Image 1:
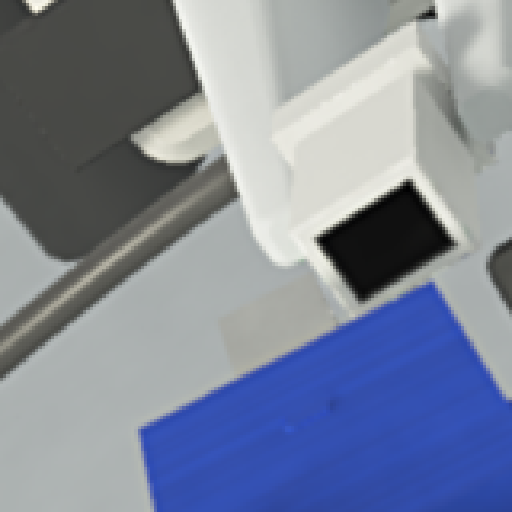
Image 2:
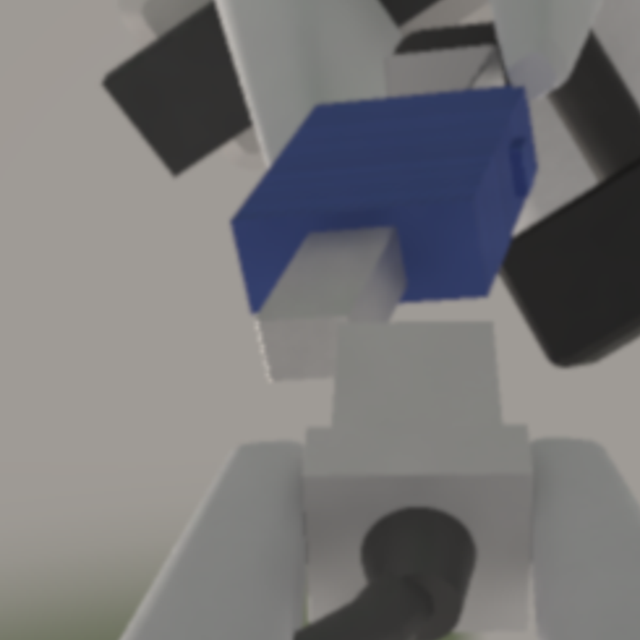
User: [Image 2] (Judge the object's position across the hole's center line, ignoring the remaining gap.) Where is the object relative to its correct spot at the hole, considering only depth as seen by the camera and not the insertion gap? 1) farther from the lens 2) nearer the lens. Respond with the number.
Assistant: 1
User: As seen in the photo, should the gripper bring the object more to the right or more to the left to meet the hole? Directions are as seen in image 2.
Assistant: It should bring it more to the right.
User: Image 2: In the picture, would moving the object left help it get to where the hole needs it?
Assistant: No
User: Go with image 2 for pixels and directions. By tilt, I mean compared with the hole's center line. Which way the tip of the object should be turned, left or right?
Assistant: It should be turned to the right.
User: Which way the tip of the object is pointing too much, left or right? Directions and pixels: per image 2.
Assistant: It points too much to the left.
